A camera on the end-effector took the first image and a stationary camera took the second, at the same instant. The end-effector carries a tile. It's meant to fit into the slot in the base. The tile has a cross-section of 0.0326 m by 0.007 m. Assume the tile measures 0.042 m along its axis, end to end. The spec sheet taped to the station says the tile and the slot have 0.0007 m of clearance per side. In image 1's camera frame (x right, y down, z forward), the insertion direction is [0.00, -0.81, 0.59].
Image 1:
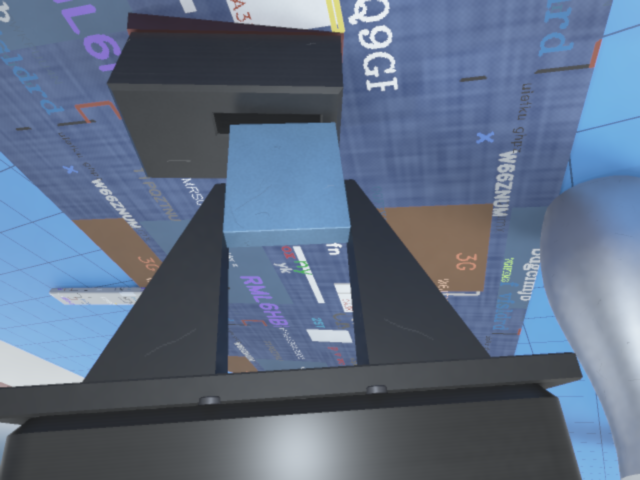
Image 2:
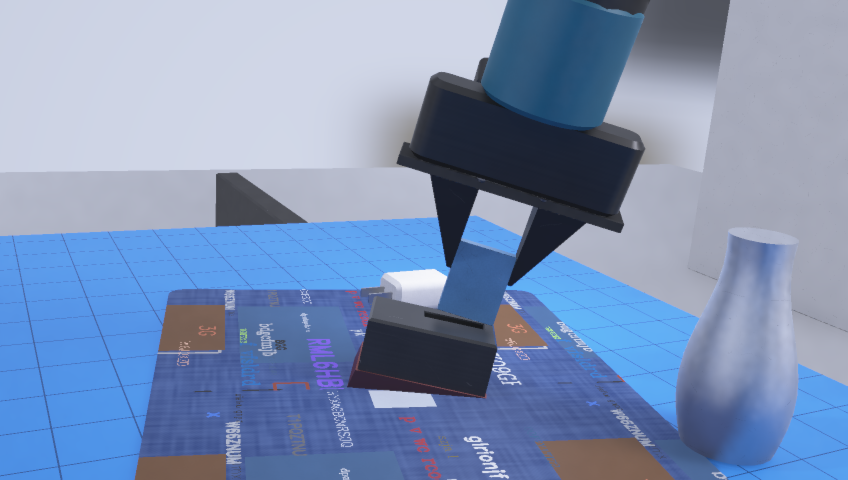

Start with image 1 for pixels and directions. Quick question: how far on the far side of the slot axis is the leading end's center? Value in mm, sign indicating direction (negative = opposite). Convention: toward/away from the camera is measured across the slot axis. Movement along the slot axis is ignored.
-1.3

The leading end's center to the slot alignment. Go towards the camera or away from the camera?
Away

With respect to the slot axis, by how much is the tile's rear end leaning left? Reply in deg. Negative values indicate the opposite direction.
-4

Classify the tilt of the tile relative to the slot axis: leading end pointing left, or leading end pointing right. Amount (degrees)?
Left, 4°

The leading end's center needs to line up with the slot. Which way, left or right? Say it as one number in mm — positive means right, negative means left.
-5.1

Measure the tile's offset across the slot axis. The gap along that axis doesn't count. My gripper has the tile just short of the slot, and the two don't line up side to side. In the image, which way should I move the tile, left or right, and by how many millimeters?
Left, 5.1 mm

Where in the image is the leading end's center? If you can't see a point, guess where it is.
(283, 132)

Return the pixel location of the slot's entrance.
(267, 125)

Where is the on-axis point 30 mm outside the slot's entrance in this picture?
(260, 194)

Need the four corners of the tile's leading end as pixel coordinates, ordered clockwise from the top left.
(230, 124), (335, 122), (333, 139), (233, 141)

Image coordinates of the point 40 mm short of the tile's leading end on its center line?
(287, 232)

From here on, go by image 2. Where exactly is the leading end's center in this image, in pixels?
(465, 315)

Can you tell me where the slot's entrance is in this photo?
(454, 320)

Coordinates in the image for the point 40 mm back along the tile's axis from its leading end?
(487, 250)

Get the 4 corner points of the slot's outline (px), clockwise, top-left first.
(425, 311), (483, 324), (484, 329), (425, 316)

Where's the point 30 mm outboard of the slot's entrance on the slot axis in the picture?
(466, 270)

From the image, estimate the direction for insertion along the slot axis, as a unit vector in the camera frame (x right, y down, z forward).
[-0.22, 0.94, 0.25]

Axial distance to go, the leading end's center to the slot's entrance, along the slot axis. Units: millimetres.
3.7 mm

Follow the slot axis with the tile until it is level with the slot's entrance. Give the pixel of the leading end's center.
(463, 321)

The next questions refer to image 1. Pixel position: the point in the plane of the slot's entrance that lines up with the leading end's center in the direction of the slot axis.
(284, 124)

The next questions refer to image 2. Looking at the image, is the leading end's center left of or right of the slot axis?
Right
